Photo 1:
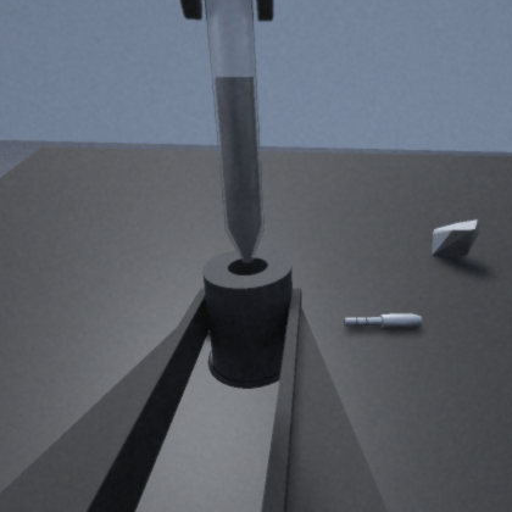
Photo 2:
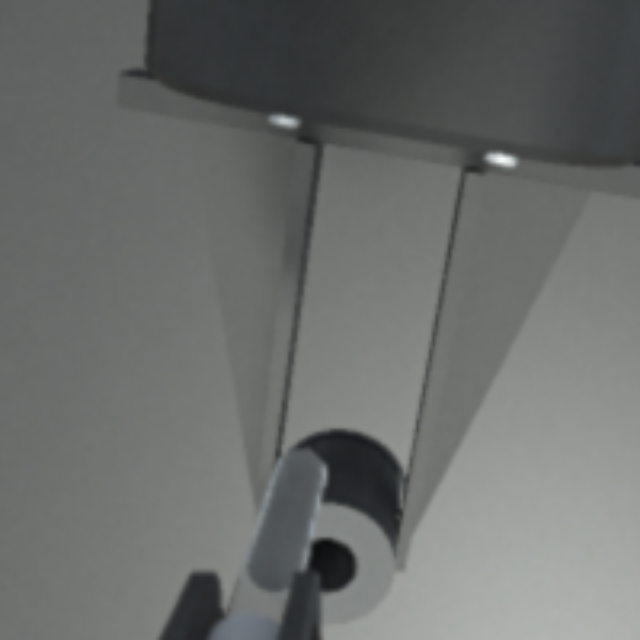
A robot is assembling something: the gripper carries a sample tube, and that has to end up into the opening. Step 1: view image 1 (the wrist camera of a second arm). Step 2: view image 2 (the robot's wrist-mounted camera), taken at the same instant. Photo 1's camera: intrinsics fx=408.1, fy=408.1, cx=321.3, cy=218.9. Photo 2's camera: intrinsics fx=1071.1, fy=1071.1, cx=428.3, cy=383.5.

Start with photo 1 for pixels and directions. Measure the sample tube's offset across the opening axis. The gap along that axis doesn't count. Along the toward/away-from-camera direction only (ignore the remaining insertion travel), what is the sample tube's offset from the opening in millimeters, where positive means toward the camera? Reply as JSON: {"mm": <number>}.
{"mm": 29.7}
